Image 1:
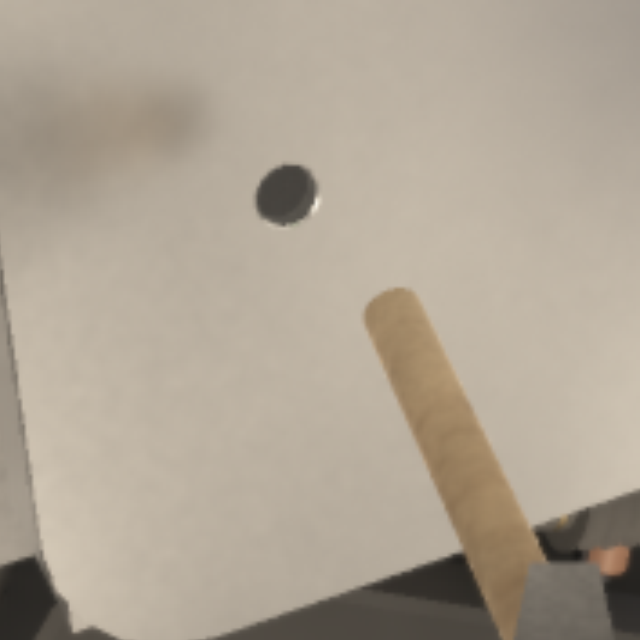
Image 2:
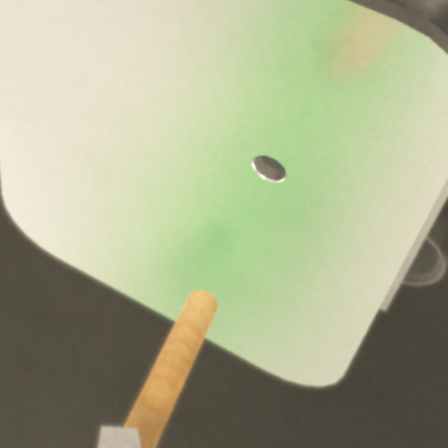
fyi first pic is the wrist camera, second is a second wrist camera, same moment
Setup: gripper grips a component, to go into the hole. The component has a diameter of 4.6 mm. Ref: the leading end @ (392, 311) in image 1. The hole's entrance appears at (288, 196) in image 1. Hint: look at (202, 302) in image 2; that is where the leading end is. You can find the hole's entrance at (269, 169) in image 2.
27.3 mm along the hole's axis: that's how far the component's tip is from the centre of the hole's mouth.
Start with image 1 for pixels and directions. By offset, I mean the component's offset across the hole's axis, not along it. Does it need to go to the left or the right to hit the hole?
right
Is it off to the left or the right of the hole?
left
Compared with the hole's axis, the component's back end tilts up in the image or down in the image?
Down
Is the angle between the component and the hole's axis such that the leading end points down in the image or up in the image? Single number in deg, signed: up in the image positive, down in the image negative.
18
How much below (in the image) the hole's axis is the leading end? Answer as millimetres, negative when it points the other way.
0
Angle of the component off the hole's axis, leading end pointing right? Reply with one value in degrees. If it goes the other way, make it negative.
5
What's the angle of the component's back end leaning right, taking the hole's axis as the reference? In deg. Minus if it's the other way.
-5
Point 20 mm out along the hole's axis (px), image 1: (375, 273)
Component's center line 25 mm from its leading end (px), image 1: (507, 562)
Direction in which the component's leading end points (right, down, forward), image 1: [-0.37, -0.48, 0.79]
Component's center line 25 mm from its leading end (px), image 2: (143, 428)
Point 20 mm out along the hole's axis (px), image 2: (214, 260)
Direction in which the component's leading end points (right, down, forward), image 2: [0.37, -0.45, 0.81]
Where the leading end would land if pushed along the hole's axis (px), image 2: (278, 173)
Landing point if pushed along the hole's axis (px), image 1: (270, 201)
